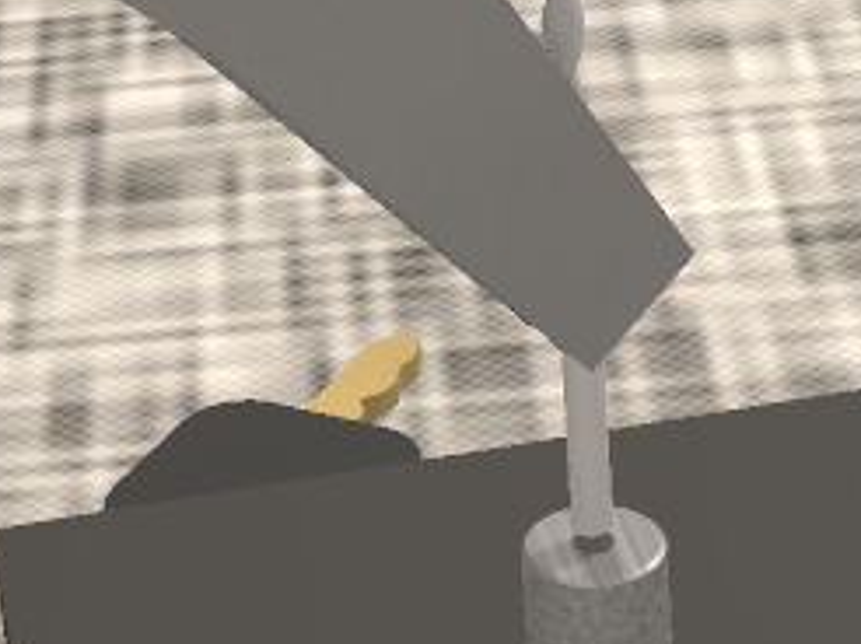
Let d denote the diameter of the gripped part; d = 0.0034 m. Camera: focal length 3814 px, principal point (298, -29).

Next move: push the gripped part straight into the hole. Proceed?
Yes. It's lined up and straight, so slide it straight in.
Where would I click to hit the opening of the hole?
(593, 542)
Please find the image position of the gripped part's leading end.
(592, 528)
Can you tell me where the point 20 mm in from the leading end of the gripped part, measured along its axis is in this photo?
(580, 315)
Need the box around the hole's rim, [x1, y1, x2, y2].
[571, 530, 615, 554]
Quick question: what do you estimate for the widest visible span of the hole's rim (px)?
44
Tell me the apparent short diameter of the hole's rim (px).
24
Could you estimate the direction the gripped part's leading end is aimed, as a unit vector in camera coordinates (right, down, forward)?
[0.08, 0.91, 0.41]
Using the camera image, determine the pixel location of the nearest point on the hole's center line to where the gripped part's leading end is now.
(592, 528)
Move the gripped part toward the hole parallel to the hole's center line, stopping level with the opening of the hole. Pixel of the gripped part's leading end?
(593, 542)
